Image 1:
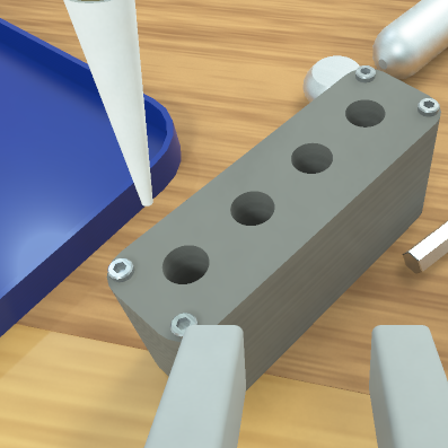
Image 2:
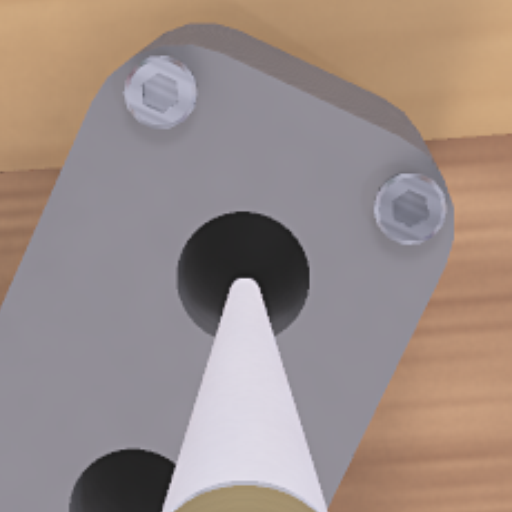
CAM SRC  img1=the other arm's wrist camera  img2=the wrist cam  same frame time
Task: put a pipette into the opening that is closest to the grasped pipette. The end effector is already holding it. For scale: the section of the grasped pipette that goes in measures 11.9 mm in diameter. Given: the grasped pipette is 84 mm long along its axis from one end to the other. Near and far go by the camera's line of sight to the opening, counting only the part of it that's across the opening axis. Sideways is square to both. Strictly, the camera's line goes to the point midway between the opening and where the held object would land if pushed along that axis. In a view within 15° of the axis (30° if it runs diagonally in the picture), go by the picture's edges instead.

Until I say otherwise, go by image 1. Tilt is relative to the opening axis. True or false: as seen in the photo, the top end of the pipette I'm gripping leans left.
False
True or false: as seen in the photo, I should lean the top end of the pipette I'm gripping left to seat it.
True
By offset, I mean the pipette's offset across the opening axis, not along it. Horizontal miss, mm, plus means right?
-3.1 mm
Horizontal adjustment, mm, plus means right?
3.1 mm
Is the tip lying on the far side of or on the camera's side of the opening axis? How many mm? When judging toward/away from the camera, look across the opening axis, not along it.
2.0 mm to the camera's side
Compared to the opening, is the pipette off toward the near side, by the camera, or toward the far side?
Toward the near side, 2.0 mm.
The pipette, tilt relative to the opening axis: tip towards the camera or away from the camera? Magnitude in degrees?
10.8 deg towards
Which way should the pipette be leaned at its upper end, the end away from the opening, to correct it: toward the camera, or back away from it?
Toward the camera
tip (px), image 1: (147, 202)
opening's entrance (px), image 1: (185, 264)
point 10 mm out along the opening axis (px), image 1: (177, 242)
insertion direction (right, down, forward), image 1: [0.04, 0.55, 0.83]
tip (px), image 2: (244, 291)
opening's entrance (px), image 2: (243, 278)
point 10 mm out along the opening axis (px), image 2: (239, 295)
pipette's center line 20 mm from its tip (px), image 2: (244, 395)
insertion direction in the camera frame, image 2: [0.03, -0.22, 0.98]
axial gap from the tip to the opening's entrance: 29.3 mm
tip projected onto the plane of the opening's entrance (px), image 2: (253, 241)
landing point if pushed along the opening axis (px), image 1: (177, 274)
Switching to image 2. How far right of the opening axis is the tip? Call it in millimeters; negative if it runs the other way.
+1.0
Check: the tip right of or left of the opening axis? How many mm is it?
1.0 mm right
